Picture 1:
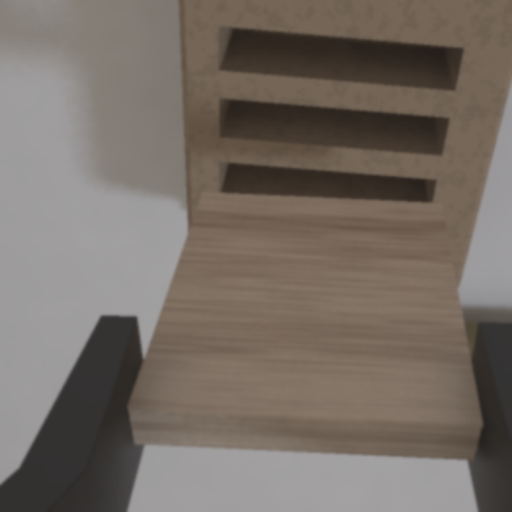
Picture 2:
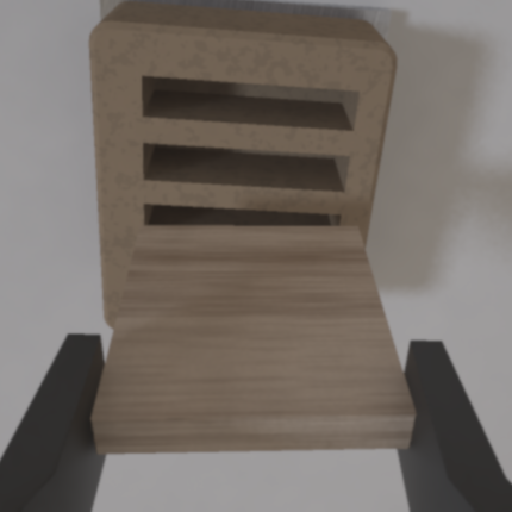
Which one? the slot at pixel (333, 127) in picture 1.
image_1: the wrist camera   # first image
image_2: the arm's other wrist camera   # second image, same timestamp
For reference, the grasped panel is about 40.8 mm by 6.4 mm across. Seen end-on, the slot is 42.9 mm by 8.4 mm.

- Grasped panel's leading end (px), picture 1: (321, 212)
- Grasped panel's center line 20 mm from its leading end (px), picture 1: (315, 287)
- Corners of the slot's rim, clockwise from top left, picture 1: (218, 97), (450, 117), (442, 156), (219, 137)
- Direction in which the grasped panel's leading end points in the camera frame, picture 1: [0.03, -0.54, 0.84]
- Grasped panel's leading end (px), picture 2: (250, 239)
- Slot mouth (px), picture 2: (242, 226)
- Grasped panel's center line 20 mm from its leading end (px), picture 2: (251, 304)
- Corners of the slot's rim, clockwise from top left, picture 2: (143, 203), (341, 214), (336, 247), (144, 237)
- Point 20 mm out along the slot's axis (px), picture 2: (241, 275)
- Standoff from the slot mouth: 17.9 mm
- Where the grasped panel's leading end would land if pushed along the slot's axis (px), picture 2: (249, 198)
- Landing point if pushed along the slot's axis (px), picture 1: (324, 158)

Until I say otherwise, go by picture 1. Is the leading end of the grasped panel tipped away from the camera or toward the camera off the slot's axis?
Away

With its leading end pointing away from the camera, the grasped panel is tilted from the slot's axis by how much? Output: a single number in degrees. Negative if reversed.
+2

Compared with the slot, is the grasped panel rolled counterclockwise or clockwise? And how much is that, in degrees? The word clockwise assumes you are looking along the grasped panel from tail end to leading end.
3° counterclockwise

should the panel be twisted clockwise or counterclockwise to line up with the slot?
clockwise

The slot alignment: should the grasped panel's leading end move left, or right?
Right

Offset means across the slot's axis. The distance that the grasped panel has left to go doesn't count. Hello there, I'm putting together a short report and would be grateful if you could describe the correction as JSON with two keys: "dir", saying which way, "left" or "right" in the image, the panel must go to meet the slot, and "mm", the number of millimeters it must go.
{"dir": "right", "mm": 1.4}

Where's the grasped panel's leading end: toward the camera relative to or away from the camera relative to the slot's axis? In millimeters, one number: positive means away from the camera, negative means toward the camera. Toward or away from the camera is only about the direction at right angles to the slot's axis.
+6.8
